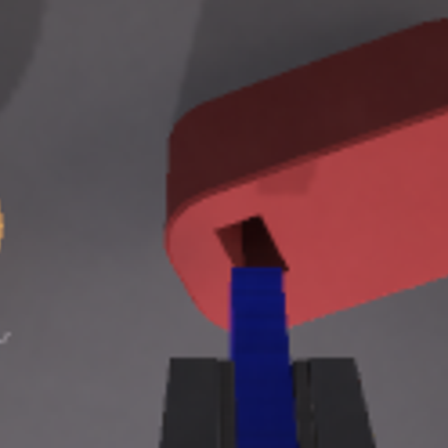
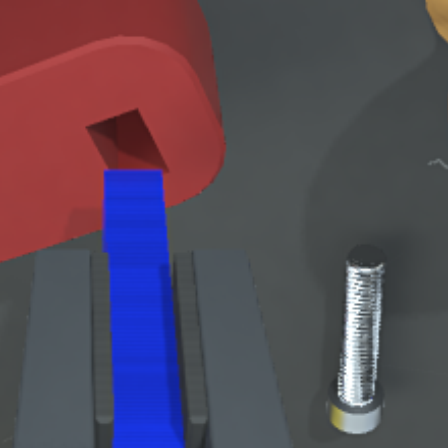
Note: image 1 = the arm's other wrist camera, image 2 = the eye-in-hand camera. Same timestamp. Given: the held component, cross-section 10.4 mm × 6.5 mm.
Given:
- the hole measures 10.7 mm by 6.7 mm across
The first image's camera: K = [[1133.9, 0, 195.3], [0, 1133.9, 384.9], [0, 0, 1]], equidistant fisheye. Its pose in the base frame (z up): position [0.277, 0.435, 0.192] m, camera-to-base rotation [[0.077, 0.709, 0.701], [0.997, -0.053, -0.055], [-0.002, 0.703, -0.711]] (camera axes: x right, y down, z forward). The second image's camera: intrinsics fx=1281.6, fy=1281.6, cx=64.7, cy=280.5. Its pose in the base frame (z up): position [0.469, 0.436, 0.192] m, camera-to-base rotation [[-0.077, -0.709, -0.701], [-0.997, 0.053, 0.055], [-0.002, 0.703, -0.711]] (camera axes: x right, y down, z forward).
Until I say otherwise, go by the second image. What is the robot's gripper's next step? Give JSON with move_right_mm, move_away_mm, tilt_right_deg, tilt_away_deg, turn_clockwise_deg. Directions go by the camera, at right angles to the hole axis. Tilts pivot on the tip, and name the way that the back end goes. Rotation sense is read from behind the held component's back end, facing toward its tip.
{"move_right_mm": 0.0, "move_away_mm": 0.0, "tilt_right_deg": 0, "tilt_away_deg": 0, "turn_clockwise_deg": -24}
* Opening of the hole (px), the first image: (252, 251)
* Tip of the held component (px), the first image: (255, 297)
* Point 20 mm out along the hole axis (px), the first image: (258, 351)
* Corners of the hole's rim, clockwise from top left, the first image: (213, 230), (260, 213), (289, 271), (244, 286)
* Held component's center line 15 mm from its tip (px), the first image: (259, 379)
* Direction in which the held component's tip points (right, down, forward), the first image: [0.00, -0.70, 0.71]
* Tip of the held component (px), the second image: (131, 203)
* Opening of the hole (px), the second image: (128, 149)
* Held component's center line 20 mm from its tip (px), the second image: (138, 330)
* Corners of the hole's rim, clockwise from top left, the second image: (85, 126), (137, 108), (170, 172), (119, 189)
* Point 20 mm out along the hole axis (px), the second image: (134, 264)
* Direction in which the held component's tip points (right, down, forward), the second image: [0.00, -0.70, 0.71]
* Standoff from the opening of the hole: 9.8 mm
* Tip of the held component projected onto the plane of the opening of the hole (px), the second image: (128, 149)
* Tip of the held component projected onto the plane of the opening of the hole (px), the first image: (252, 251)
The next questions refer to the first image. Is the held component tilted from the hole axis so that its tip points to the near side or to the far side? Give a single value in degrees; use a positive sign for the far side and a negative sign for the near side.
0
